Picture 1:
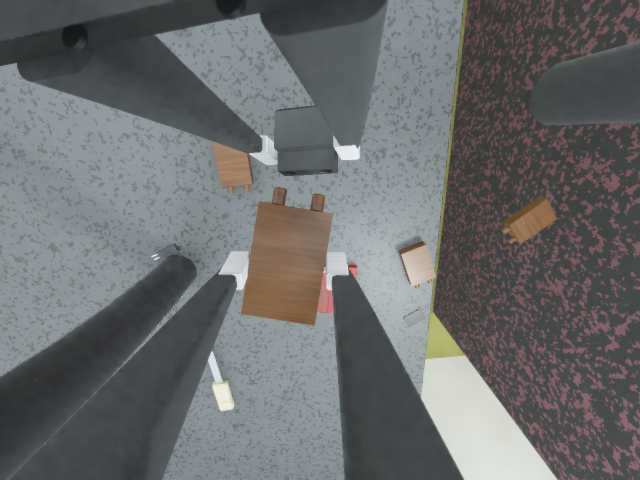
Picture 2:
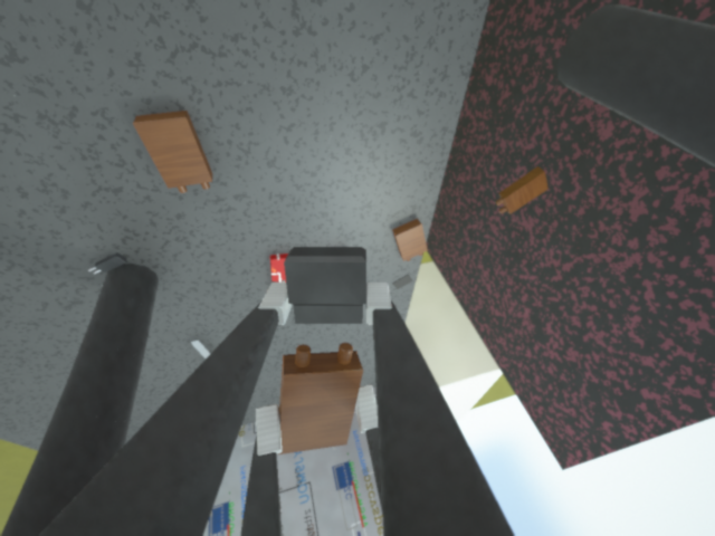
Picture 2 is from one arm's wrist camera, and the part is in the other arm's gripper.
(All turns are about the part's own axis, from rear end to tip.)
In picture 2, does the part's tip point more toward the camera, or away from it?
toward

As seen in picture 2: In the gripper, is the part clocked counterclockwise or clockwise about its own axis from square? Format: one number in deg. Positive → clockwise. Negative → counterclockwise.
0
